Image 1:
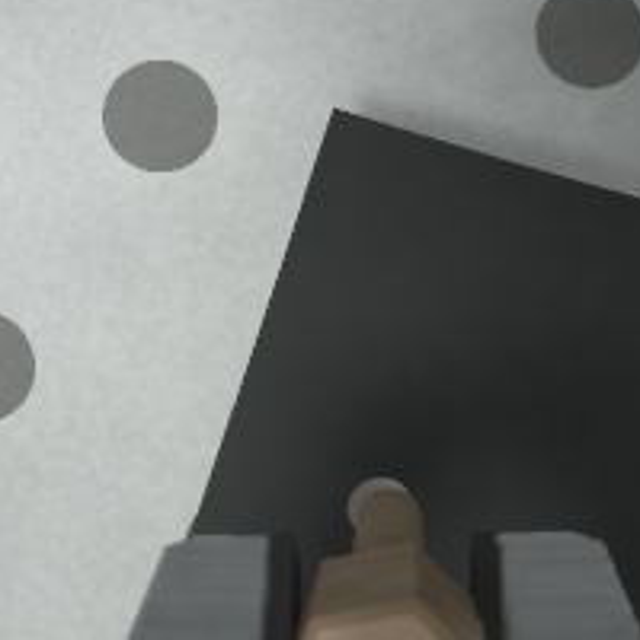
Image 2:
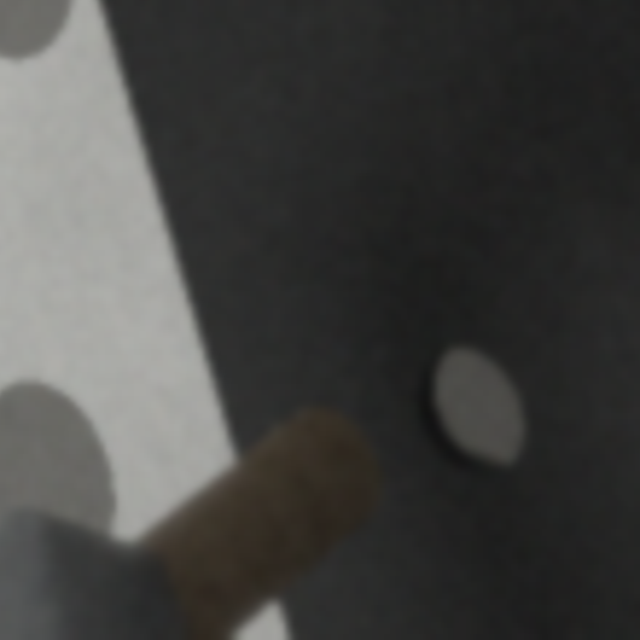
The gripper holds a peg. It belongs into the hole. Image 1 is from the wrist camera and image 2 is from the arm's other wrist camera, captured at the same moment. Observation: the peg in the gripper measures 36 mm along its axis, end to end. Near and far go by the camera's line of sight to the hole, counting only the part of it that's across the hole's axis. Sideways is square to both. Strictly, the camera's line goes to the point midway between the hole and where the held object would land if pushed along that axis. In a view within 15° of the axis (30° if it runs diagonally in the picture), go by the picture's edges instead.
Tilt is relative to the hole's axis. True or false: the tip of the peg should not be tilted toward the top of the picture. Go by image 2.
True
